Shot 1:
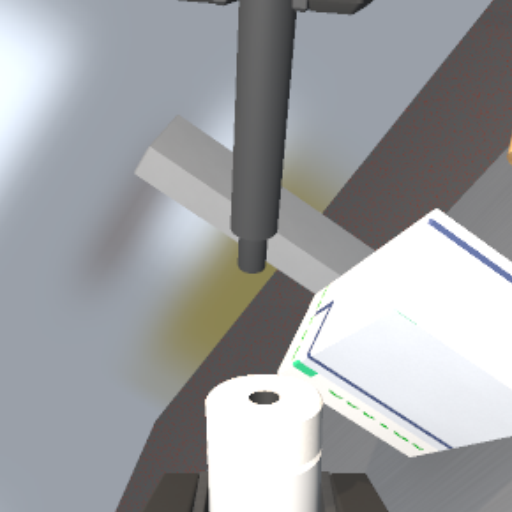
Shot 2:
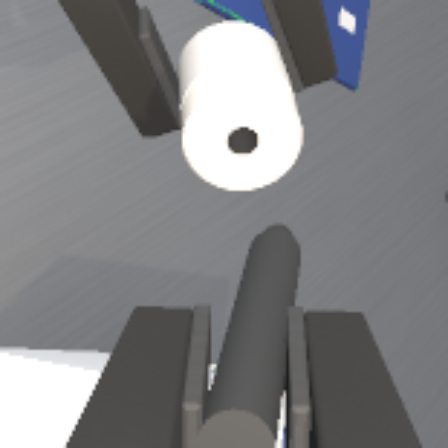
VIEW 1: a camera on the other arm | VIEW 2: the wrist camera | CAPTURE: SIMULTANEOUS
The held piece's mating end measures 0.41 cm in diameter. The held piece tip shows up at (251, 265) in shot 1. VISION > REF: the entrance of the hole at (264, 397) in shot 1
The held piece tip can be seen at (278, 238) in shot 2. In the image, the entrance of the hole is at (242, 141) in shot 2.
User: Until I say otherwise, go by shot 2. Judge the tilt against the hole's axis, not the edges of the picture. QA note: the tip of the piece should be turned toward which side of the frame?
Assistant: Left
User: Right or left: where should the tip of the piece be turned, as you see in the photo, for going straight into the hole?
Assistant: left
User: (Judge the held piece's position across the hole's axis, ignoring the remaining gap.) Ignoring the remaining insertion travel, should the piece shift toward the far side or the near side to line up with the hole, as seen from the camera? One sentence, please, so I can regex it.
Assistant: It should shift toward the near side.
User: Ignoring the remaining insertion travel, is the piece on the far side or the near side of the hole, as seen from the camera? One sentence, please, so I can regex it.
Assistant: It is on the far side.
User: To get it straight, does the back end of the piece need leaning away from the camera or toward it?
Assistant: Away from the camera
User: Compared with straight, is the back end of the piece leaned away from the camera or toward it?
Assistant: Toward the camera
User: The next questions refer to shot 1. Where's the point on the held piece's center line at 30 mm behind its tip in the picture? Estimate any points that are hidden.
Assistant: (264, 59)
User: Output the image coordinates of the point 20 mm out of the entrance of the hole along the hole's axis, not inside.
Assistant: (263, 268)
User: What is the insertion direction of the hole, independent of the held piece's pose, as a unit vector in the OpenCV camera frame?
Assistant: [0.00, 0.94, 0.34]
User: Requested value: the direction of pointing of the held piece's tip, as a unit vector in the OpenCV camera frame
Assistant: [-0.06, 0.77, 0.63]
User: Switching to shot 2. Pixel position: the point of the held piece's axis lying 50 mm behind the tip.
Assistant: (242, 413)
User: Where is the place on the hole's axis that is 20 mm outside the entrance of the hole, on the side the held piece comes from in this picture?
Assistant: (255, 219)
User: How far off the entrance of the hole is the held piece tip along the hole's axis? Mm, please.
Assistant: 19 mm
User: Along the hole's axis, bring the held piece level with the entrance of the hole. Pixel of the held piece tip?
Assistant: (264, 163)
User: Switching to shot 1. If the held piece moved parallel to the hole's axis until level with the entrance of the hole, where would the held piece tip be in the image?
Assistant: (252, 384)
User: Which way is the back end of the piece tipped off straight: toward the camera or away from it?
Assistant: The back end is tipped toward the camera.
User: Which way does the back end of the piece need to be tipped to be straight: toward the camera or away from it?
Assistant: The back end needs to be tipped away from the camera.
